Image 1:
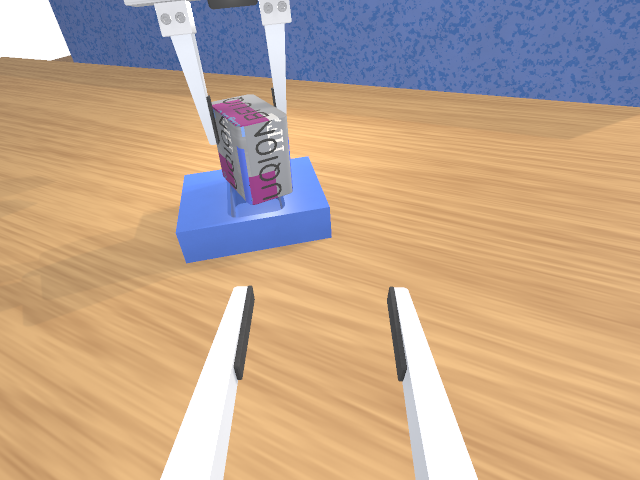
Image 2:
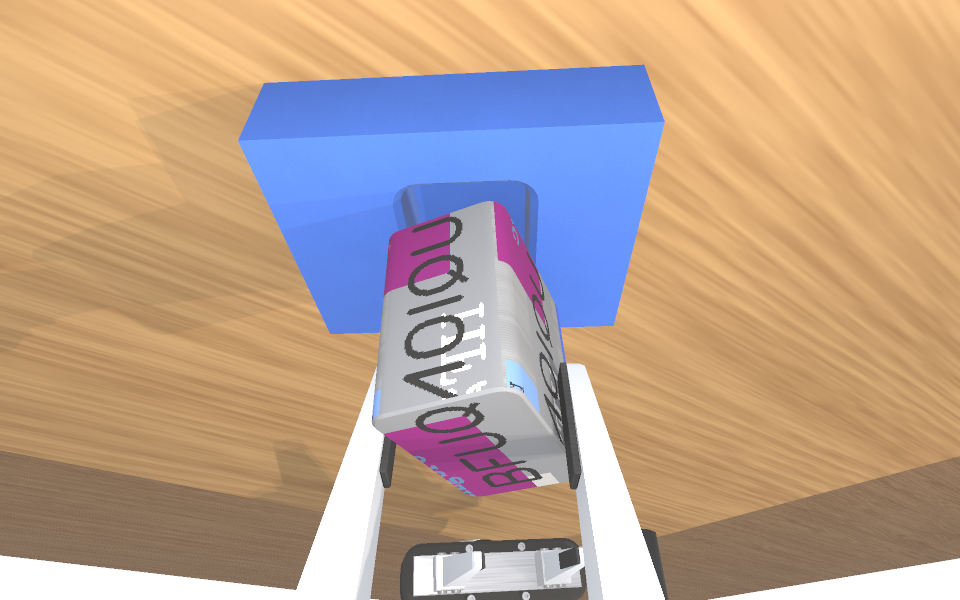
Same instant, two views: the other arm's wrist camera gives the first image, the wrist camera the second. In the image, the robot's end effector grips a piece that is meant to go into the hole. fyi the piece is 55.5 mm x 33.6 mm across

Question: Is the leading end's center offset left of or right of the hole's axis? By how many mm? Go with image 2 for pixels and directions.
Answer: right, 3 mm
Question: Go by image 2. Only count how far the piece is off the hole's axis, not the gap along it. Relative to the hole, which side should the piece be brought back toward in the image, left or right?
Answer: Left
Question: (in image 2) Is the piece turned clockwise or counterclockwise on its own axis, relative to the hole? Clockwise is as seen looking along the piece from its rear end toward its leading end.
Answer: counterclockwise
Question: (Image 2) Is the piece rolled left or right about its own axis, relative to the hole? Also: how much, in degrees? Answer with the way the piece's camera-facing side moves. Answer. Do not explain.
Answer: left, 20°
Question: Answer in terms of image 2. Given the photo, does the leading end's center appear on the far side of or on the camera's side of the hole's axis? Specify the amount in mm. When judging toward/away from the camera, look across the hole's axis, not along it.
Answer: 0 mm
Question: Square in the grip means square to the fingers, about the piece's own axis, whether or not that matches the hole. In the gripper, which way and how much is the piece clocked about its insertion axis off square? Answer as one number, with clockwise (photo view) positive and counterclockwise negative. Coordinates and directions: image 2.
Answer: -23°
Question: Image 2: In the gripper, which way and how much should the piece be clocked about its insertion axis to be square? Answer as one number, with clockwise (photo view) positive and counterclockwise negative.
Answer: 23°
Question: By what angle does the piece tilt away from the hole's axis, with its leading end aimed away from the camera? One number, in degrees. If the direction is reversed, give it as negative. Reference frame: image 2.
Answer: 0
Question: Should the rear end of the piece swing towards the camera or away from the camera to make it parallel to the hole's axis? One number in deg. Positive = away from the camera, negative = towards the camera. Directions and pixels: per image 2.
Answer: 0
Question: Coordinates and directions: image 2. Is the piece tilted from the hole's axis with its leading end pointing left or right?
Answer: left
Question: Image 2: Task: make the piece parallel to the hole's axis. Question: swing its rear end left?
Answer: yes
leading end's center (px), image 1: [256, 183]
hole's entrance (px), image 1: [254, 192]
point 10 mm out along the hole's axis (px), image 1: [252, 180]
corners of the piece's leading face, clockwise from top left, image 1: [222, 174], [261, 163], [294, 192], [251, 206]
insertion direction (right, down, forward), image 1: [0.07, 0.80, 0.60]
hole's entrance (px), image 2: [470, 261]
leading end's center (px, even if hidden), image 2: [480, 278]
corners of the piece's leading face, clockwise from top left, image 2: [385, 235], [497, 197], [558, 313], [467, 338]
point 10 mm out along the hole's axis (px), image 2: [470, 286]
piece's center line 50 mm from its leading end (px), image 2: [488, 438]
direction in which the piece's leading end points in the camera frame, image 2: [-0.04, -0.79, 0.62]
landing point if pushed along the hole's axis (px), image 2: [480, 261]
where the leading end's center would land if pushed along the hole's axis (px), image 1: [258, 191]
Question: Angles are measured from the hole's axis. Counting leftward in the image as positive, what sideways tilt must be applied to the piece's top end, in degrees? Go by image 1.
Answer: 2°
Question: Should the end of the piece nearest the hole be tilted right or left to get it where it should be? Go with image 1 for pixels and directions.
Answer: right
